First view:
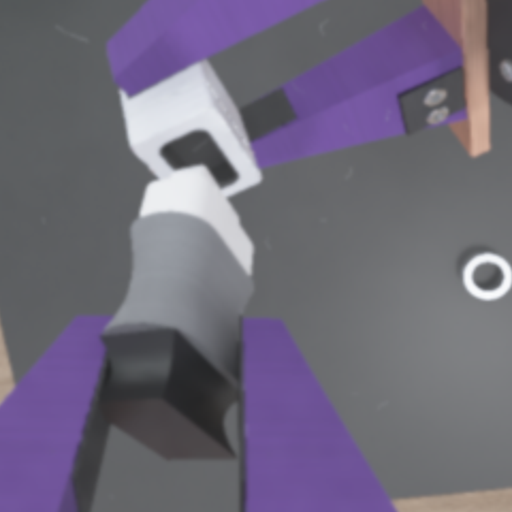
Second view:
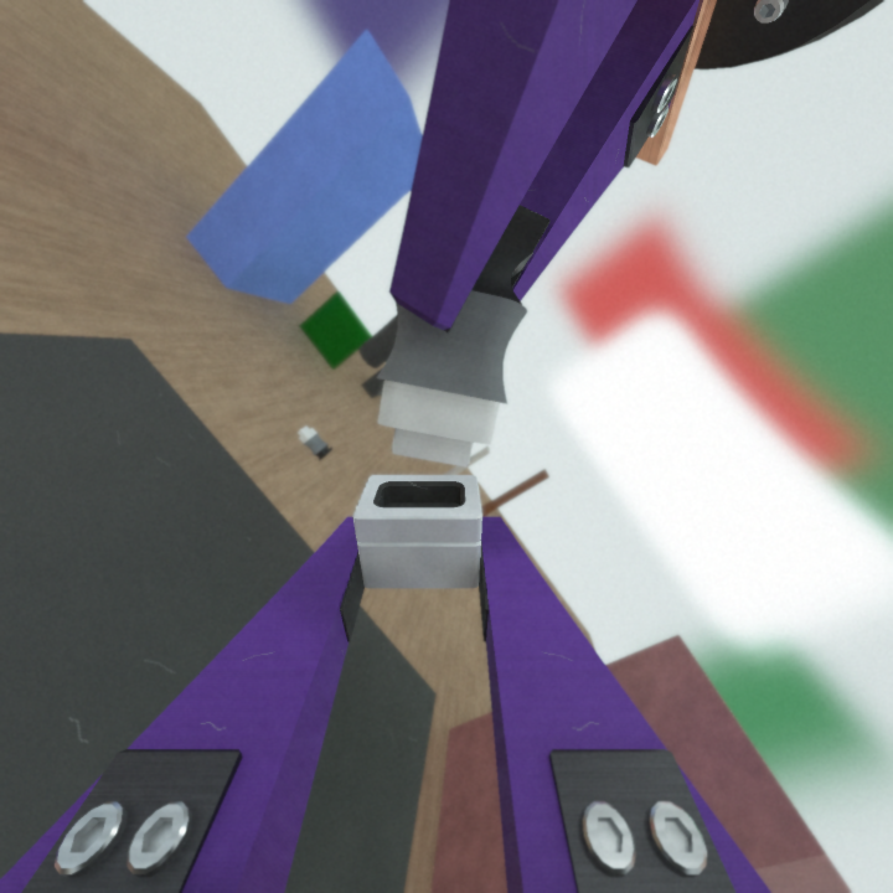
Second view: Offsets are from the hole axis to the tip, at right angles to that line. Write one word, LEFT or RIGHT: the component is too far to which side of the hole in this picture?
RIGHT

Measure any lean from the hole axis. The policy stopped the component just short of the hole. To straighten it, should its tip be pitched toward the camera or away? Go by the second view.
Its tip should be pitched away from the camera.

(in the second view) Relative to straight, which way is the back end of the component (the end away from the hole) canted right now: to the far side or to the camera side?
Far side

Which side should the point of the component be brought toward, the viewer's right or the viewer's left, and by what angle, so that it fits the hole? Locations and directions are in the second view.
The viewer's right, 12°

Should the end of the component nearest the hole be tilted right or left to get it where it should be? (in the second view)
right

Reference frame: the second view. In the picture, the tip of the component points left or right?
left
